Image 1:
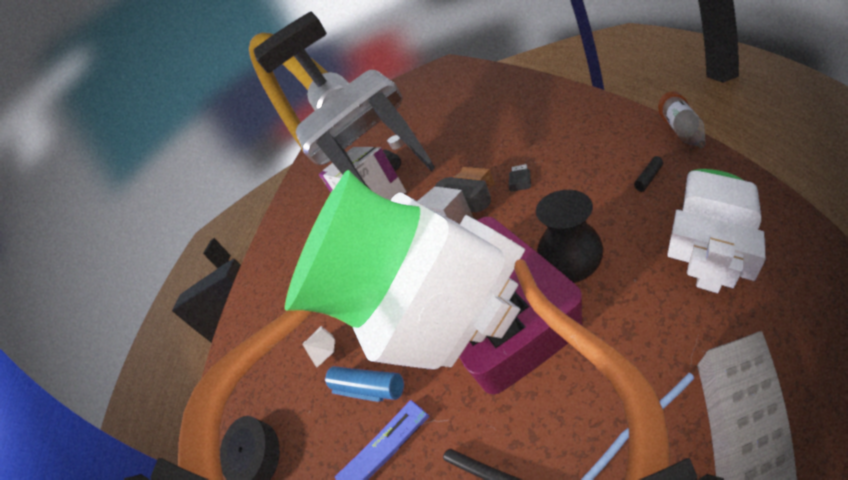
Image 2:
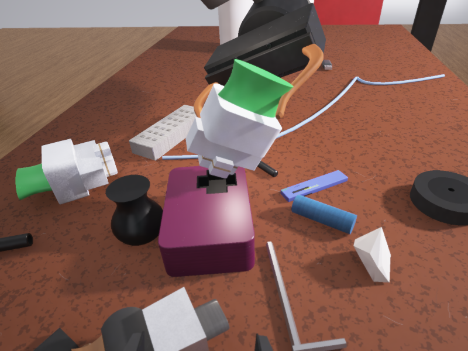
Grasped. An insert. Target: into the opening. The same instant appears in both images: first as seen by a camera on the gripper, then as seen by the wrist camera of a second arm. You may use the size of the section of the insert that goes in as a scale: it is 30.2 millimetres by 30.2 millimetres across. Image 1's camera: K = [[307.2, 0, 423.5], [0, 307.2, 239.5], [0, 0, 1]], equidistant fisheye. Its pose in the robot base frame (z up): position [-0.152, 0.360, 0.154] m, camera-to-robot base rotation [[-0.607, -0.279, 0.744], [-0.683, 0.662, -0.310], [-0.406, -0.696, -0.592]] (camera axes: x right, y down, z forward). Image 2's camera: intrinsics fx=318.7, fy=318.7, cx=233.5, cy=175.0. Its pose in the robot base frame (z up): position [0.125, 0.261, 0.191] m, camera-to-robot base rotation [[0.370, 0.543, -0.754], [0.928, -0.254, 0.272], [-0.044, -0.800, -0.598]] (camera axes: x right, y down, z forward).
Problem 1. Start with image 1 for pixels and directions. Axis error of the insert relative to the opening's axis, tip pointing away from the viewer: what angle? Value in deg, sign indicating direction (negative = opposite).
7
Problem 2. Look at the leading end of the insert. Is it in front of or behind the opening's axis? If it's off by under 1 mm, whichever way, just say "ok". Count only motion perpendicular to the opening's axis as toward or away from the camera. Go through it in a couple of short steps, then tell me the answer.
Image 1: tip at (491, 305), opening at (492, 315)
Image 2: tip at (215, 165), opening at (216, 180)
Let g be the gap along the axis, d the offset away from image 1's camera, and s the offset to the right in image 1
s ≈ 1.1 mm
In image 1 it looks 4.1 mm out along the axis: 0.58 g + 0.82 d - 0.01 s = 4.1
In image 2 it looks 12.5 mm out along the axis: 0.79 g - 0.59 d + 0.15 s = 12.5
Solving: g = 12.7 mm, d = -3.9 mm
Answer: In front
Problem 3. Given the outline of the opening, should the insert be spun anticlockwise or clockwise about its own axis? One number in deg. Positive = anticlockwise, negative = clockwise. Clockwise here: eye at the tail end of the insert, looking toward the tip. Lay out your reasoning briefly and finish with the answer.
Across its tip, its midline runs from (474, 332) to (507, 278)
Matched to the opening, that would run from (472, 329) to (510, 280)
So it's rolled about 8° anticlockwise
Answer: -8
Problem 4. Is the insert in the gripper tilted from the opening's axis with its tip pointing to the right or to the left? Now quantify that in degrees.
Right, 28 deg
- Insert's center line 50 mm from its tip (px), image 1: (400, 275)
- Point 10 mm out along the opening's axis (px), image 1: (487, 304)
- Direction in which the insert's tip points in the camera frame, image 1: [0.76, 0.34, 0.55]
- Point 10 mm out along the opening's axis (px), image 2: (215, 170)
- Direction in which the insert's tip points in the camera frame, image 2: [-0.44, 0.74, 0.50]
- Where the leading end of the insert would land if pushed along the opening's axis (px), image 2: (216, 177)
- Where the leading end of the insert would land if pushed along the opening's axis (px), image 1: (497, 320)
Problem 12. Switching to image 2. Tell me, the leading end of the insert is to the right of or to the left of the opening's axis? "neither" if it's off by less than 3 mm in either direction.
neither
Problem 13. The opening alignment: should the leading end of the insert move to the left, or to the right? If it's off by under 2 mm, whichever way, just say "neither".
neither
